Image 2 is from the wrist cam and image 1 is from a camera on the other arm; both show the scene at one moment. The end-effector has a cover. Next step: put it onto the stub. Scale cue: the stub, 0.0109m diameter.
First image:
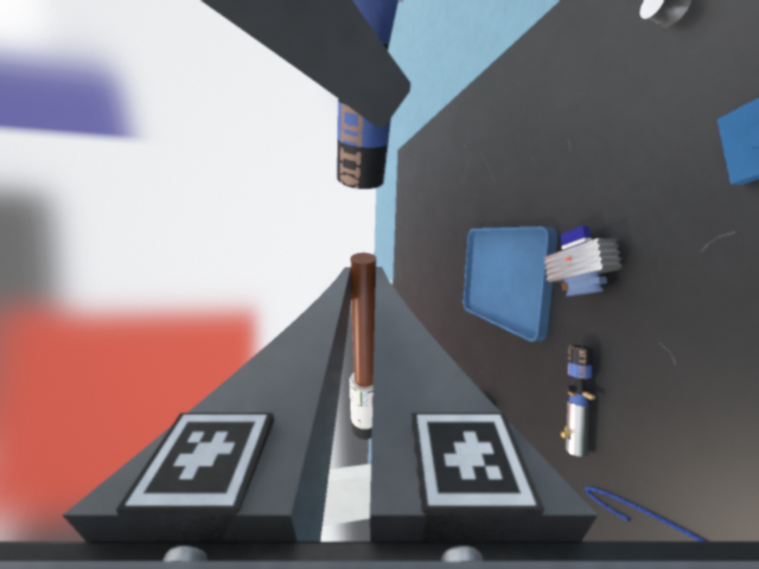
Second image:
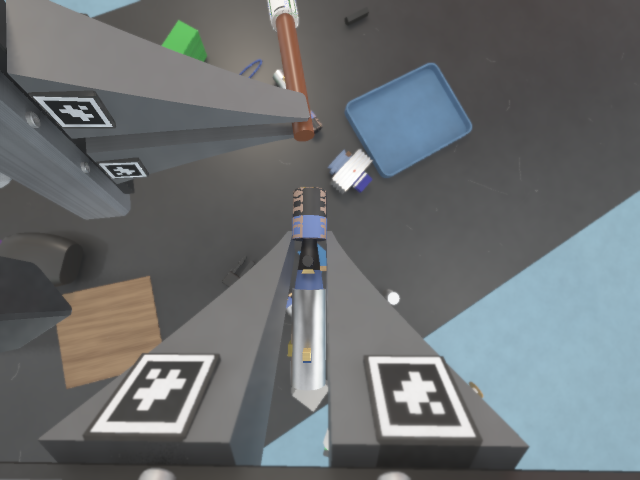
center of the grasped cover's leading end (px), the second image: (310, 192)
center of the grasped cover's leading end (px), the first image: (360, 180)
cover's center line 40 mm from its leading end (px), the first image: (369, 37)
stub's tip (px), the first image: (363, 257)

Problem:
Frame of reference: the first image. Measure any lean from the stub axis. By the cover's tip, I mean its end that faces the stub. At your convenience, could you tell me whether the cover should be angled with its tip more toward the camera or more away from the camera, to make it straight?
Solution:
Toward

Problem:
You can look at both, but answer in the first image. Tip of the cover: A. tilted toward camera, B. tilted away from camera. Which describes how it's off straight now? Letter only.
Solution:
B
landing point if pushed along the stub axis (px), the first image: (361, 260)

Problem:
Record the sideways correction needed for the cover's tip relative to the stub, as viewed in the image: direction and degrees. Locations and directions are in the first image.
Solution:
Right, 5°

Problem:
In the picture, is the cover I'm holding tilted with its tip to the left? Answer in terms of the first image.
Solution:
Yes
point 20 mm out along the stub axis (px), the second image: (310, 171)
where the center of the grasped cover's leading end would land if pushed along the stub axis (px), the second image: (300, 135)
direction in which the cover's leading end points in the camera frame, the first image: [-0.10, 0.77, 0.63]

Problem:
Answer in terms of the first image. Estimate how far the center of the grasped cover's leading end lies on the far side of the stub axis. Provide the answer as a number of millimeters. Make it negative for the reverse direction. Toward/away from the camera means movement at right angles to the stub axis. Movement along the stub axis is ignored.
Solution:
-2.1
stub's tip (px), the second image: (304, 136)
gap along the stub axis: 31.5 mm

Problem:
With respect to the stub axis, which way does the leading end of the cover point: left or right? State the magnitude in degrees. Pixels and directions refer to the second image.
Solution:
right, 10 degrees

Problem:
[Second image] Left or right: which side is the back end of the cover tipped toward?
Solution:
Left
